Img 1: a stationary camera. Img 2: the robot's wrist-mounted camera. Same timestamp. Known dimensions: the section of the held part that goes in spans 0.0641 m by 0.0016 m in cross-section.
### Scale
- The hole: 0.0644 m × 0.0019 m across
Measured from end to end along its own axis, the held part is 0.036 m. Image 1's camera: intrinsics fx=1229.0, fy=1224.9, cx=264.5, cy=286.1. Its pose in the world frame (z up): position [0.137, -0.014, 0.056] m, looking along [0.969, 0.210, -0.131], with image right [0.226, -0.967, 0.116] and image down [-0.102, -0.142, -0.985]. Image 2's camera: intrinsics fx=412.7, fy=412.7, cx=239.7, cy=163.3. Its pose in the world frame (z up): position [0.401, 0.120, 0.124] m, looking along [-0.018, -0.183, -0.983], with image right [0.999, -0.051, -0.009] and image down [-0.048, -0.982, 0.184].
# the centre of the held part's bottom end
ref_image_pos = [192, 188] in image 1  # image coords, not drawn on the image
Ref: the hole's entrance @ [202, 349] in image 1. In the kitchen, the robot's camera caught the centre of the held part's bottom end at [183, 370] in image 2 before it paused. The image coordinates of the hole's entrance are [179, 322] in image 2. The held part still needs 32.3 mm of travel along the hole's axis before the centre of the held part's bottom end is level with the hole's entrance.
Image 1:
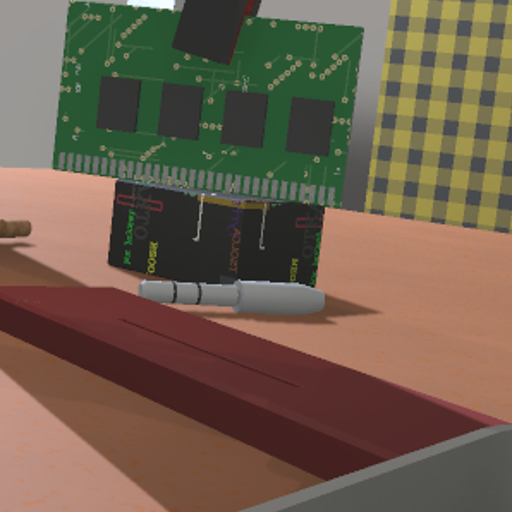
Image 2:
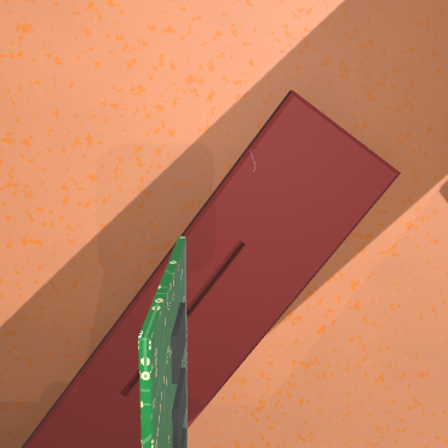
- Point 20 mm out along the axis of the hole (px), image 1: [212, 253]
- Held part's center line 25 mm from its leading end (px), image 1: [205, 68]
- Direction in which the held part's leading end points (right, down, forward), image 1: [-0.12, 0.99, 0.12]
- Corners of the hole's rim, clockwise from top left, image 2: [238, 243], [243, 247], [125, 396], [120, 393]
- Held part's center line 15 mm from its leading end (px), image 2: [173, 423]
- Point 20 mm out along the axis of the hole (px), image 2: [168, 366]
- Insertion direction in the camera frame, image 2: [0.01, -0.18, 0.98]
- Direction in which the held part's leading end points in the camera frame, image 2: [0.00, -0.18, 0.98]
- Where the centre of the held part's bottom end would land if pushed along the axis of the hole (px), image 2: [199, 298]
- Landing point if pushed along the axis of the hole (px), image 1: [175, 339]
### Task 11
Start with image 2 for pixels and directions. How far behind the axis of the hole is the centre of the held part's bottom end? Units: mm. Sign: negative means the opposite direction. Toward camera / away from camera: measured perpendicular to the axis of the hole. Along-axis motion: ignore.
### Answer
-9.3
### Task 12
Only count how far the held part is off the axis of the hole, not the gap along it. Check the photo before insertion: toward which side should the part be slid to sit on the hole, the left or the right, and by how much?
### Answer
The left, 4.0 mm
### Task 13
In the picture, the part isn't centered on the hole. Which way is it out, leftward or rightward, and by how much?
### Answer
Rightward, 4.0 mm
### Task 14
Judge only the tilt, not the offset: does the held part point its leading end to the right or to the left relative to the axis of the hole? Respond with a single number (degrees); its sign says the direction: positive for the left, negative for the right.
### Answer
0.7
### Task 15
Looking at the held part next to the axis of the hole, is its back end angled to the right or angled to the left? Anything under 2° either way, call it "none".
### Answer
none
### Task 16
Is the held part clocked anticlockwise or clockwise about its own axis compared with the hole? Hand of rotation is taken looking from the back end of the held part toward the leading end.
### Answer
Anticlockwise
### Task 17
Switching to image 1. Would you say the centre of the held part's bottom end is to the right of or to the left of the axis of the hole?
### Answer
Left
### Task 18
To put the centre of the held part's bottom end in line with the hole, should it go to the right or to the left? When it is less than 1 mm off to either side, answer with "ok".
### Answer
Right
